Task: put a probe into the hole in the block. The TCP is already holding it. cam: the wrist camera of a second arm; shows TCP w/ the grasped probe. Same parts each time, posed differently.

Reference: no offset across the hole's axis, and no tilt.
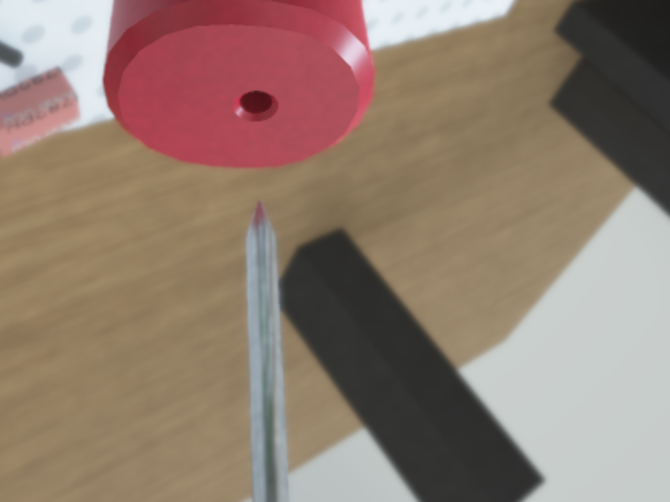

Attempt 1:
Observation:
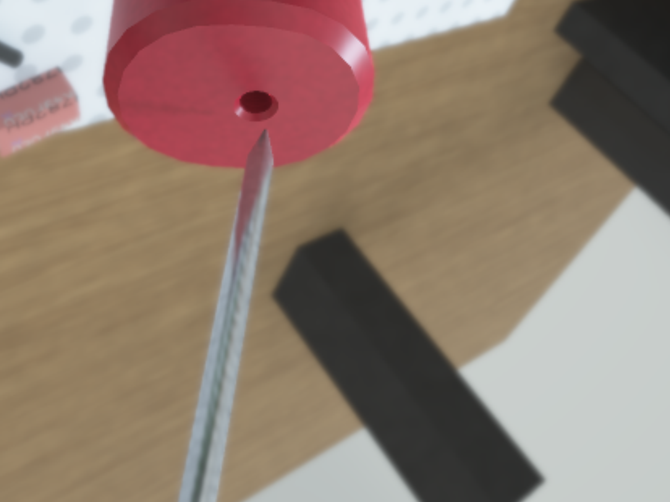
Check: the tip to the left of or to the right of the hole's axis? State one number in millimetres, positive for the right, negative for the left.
0.6

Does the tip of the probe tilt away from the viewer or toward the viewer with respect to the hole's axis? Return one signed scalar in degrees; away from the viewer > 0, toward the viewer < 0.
2.4

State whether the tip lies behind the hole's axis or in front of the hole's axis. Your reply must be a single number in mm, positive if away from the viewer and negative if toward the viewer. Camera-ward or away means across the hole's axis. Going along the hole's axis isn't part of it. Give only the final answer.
1.2

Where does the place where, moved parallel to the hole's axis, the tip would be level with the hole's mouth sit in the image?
[265, 117]

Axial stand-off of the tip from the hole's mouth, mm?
1.2 mm

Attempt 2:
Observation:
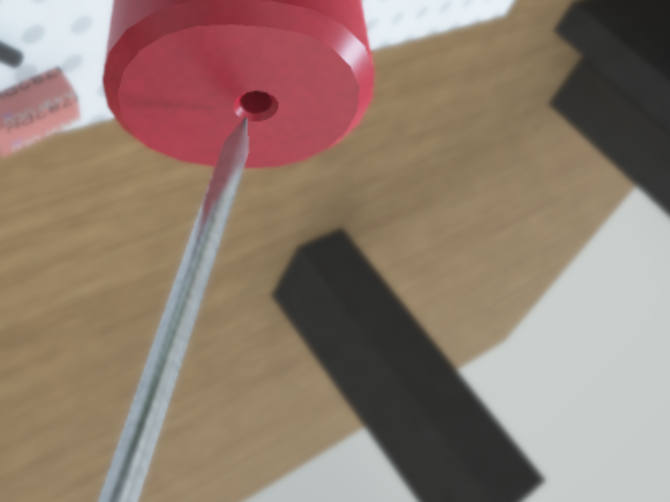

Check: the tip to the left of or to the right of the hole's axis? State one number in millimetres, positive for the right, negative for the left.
-0.8

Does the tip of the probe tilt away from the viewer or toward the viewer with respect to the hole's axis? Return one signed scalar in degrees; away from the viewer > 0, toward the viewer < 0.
1.3

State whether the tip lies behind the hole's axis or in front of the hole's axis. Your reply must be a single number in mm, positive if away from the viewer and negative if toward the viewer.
0.5

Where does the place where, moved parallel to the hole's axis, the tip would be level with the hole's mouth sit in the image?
[245, 111]

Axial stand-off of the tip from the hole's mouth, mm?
0.7 mm
